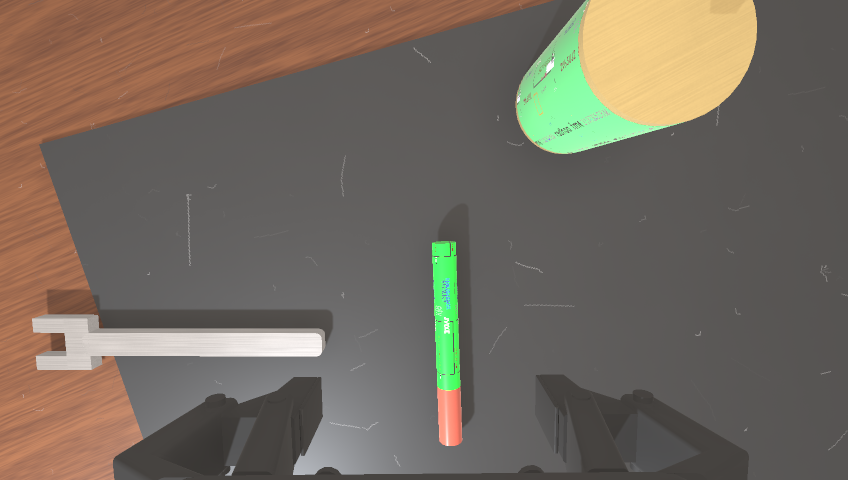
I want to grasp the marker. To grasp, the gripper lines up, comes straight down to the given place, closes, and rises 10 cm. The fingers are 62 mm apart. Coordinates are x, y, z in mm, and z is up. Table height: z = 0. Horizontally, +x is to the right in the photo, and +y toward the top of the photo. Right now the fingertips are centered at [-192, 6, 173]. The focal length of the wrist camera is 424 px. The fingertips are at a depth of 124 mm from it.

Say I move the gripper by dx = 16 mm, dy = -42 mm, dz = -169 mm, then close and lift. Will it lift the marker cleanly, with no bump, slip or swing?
Yes
